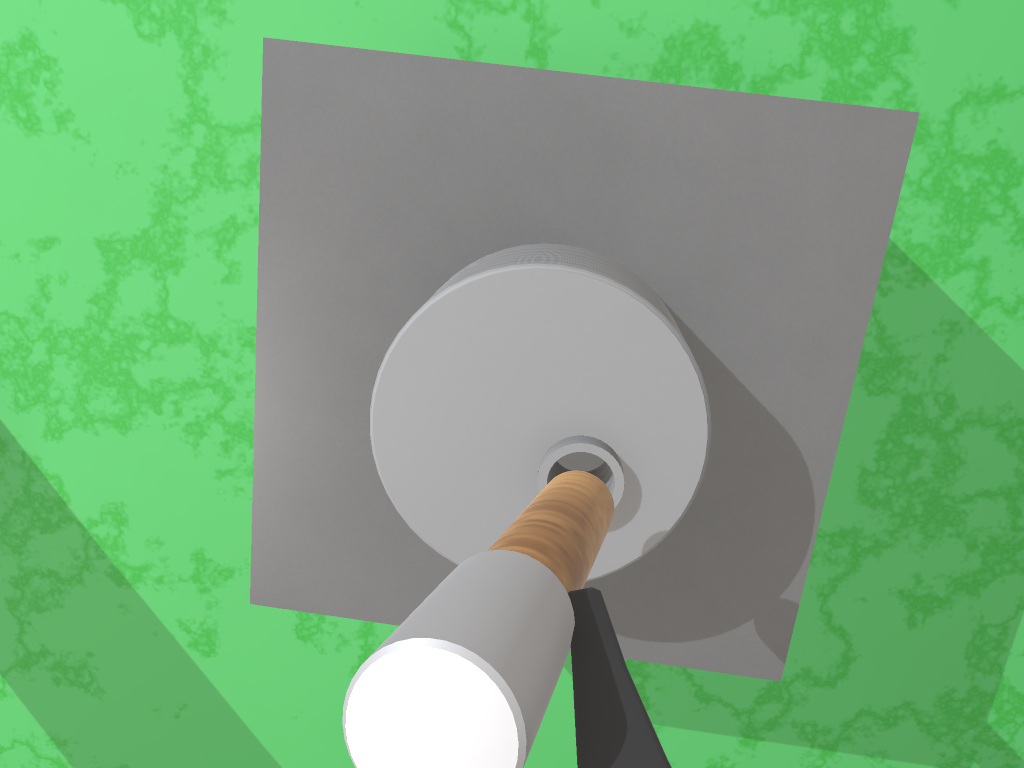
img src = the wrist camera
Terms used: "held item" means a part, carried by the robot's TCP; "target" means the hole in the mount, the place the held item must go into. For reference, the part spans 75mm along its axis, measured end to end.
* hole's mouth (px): (580, 483)
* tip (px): (577, 507)
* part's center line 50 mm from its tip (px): (505, 617)
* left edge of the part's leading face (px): (540, 505)
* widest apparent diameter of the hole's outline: 68 px
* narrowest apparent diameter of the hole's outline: 62 px
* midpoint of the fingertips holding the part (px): (512, 615)
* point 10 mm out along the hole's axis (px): (580, 506)
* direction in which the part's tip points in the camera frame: [0.23, -0.09, 0.97]
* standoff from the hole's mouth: 16.9 mm
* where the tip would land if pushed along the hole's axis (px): (577, 468)
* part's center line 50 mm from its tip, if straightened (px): (575, 706)
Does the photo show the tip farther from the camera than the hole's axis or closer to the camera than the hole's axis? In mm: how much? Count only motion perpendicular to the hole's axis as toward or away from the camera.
closer, 3.0 mm
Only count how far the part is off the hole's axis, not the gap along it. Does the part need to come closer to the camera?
No.
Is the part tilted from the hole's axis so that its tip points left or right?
right
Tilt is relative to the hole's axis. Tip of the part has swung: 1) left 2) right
2
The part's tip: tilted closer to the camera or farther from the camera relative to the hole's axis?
farther
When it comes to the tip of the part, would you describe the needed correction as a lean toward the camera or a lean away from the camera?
Toward
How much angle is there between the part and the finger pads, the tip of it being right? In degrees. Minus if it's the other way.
6
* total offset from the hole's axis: 3.1 mm
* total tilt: 14 deg
